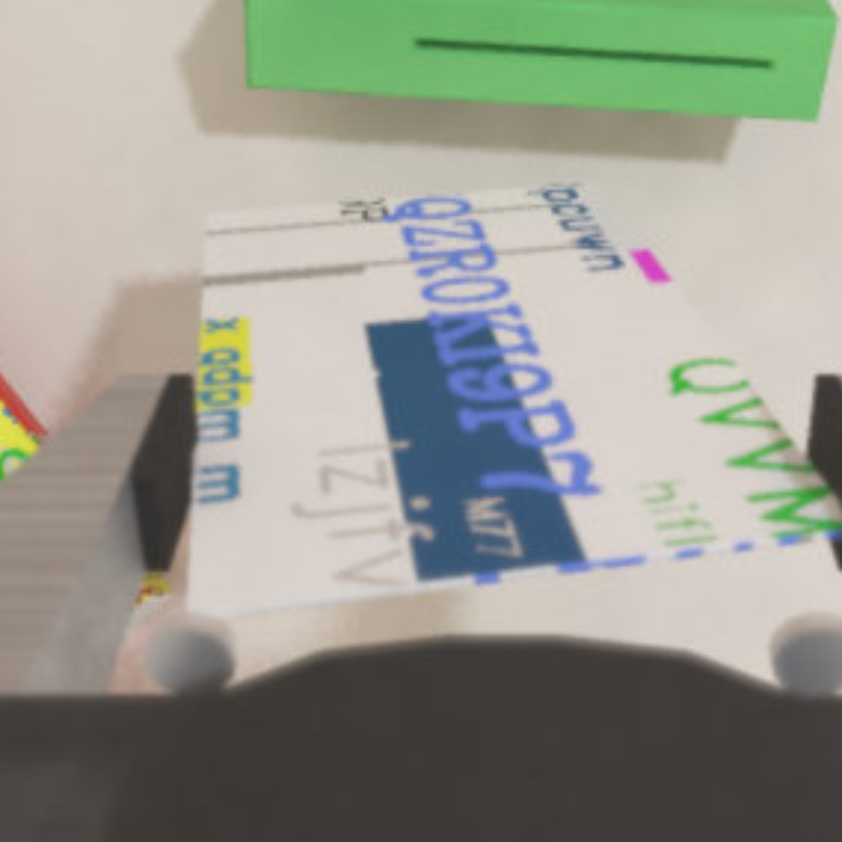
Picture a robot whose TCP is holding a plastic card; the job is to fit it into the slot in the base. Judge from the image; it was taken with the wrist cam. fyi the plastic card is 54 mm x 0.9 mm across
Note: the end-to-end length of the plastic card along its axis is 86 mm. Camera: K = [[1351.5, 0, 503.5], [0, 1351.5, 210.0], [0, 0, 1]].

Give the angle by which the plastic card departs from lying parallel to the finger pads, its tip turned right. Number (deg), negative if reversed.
-11
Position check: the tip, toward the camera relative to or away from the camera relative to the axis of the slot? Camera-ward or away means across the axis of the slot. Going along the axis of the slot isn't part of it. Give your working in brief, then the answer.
Tip at (407, 199), slot at (594, 56)
Gap along the axis ≈ 29.3 mm
Pushed straight in, it lands at (418, 105)
Its miss has a component of 47.8 px away from the camera
Scale that way ≈ 5.89 px/mm
Offset = 47.8 / 5.89 = 8.1 mm
=> away
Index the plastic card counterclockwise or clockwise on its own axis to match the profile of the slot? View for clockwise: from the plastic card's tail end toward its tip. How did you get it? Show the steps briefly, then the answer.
Across its tip, its midline runs from (217, 215) to (588, 185)
Matched to the slot, that would run from (216, 203) to (588, 196)
So it's rolled about 4° counterclockwise
=> clockwise
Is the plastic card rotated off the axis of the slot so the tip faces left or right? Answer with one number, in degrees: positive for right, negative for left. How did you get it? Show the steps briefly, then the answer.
Tip at (407, 199)
50 mm back along its center line: (464, 366)
If it were straight, that would be at (379, 438)
The difference has a component of 87.9 px right
At about 9.57 px/mm, that's 87.9 / 9.57 = 9.2 mm
Its tail end leans asin(9.2 / 50) = 11° that way, so its tip points left
=> -11
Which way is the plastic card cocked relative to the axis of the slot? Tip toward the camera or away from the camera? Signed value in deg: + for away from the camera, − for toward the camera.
10
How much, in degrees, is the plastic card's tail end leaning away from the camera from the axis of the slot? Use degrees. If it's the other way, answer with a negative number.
-10
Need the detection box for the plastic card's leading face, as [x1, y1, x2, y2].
[217, 182, 588, 218]
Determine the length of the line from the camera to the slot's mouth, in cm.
20.8 cm
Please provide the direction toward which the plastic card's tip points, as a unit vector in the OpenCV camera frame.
[-0.18, -0.35, 0.92]
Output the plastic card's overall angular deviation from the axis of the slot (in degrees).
14
